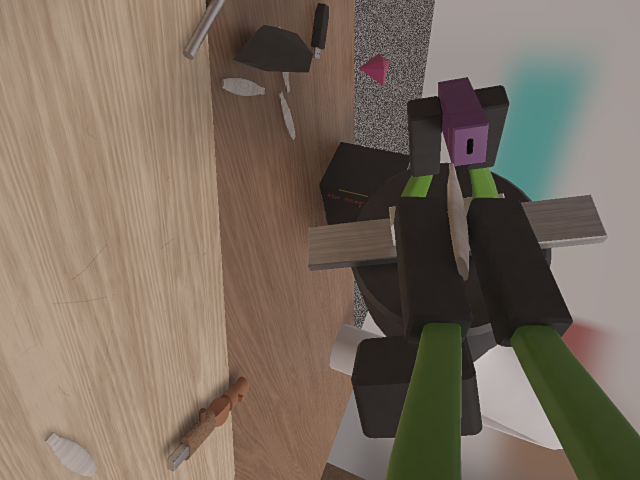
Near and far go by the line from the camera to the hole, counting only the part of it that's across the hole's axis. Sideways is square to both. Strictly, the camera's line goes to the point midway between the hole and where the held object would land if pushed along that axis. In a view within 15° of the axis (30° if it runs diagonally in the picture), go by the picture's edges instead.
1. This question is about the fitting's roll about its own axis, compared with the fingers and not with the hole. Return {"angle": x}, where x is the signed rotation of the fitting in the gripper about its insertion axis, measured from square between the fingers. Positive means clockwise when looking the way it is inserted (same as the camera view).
{"angle": -21}

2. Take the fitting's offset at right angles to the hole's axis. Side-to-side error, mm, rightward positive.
-5.2 mm

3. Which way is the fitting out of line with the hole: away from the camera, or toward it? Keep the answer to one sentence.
It is out of line away from the camera.

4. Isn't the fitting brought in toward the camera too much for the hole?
No

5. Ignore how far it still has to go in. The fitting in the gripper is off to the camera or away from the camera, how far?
Away from the camera, 3.1 mm.

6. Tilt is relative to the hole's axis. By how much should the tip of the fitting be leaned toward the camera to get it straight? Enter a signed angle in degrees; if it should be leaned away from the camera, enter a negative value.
19°

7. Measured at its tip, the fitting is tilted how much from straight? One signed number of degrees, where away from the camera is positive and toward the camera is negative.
+19°

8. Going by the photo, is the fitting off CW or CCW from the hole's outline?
It's off 12° CCW.

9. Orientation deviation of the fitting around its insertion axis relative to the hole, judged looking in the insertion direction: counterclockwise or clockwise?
counterclockwise

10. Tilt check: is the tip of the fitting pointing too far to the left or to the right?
right

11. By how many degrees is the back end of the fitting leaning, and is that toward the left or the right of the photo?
3°, toward the left.
